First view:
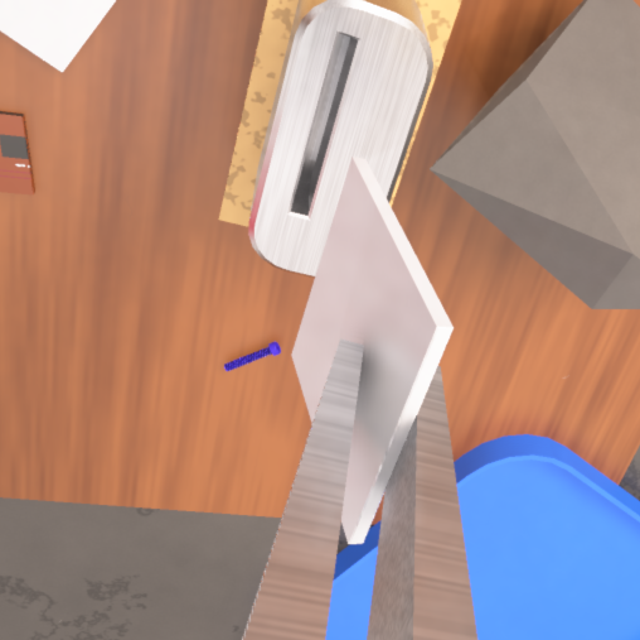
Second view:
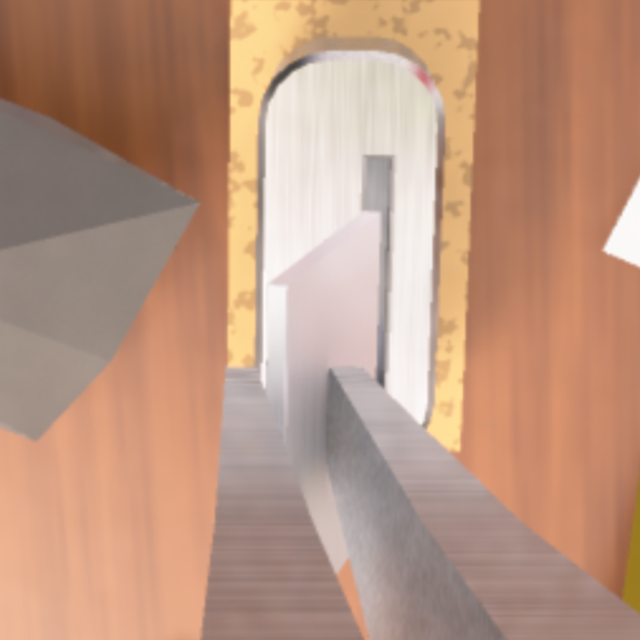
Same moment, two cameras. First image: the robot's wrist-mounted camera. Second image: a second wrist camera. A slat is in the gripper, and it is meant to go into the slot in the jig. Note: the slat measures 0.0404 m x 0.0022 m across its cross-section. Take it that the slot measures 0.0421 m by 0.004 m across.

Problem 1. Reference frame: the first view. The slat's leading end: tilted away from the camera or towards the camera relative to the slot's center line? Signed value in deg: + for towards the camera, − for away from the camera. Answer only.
+3

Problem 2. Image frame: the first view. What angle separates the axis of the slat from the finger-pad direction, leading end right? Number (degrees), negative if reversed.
-20

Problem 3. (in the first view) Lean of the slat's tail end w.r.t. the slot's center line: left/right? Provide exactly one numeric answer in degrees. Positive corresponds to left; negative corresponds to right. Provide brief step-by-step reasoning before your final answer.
Leading end at (325, 262)
30 mm back along its center line: (370, 379)
If it were straight, that would be at (324, 373)
The difference has a component of 46.9 px right
At about 7.17 px/mm, that's 46.9 / 7.17 = 6.5 mm
Its tail end leans asin(6.5 / 30) = 13° that way, so its leading end points left
Answer: -13

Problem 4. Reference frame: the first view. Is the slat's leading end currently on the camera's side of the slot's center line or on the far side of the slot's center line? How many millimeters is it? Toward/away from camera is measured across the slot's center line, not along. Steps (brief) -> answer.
The first view: leading end at (325, 262), slot at (322, 131)
The second view: leading end at (367, 368), slot at (374, 293)
Let g be the gap along the axis, d the offset away from the first view's camera, and s the offset to the right in the first view
s ≈ 1.0 mm
In the first view it looks 21.6 mm out along the axis: 0.39 g + 0.92 d - 0.01 s = 21.6
In the second view it looks 9.5 mm out along the axis: 0.23 g - 0.96 d + 0.15 s = 9.5
Solving: g = 50.1 mm, d = 2.3 mm
Answer: Far side, 2.3 mm
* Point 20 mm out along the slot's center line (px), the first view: (321, 172)
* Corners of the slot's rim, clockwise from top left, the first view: (339, 34), (358, 40), (307, 217), (290, 213)
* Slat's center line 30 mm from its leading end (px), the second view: (308, 437)
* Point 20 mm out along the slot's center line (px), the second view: (376, 324)
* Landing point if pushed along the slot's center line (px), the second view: (365, 281)
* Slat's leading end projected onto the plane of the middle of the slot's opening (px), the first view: (327, 141)

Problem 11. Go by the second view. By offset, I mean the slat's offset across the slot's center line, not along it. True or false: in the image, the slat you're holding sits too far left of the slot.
True
